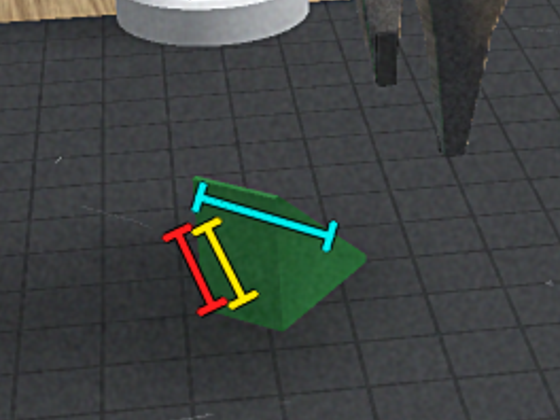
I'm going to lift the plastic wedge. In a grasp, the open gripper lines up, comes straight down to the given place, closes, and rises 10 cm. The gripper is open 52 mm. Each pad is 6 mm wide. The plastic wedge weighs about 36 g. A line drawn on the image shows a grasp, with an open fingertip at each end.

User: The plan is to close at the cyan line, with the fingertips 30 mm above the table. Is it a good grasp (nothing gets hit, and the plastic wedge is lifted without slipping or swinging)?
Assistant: Yes.
